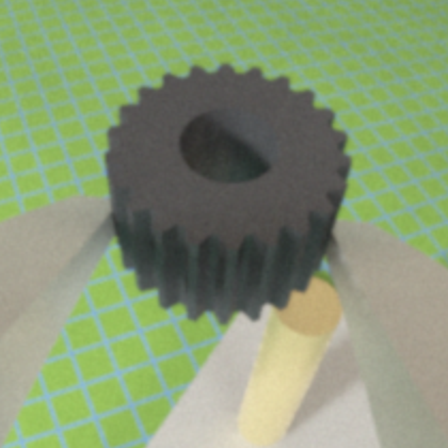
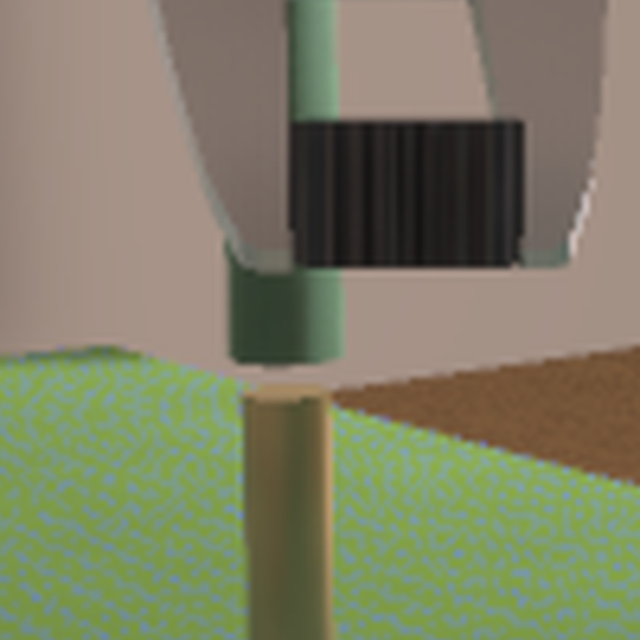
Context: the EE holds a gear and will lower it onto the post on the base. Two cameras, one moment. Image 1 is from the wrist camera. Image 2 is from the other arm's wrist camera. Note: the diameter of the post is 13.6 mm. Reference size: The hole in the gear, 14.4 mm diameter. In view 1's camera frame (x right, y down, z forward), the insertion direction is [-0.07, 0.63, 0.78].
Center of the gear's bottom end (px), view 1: (221, 230)
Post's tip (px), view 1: (308, 305)
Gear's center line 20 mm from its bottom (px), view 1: (228, 151)
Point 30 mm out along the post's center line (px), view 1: (345, 203)
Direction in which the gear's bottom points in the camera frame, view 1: [-0.03, 0.57, 0.82]
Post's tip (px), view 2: (285, 391)
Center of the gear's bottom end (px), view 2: (406, 265)
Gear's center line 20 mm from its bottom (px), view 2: (405, 131)
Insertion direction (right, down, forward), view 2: [0.04, 1.00, 0.03]
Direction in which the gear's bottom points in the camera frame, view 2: [0.00, 1.00, -0.03]
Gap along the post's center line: 18.7 mm
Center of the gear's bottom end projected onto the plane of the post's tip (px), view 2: (408, 388)
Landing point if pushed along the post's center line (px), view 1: (213, 290)
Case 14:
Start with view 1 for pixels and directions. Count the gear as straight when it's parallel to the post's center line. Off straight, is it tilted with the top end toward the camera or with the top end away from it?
Top toward
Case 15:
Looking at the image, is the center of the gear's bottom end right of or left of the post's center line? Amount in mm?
Left, 18.5 mm
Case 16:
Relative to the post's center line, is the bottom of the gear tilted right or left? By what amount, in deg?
Right, 1.2°
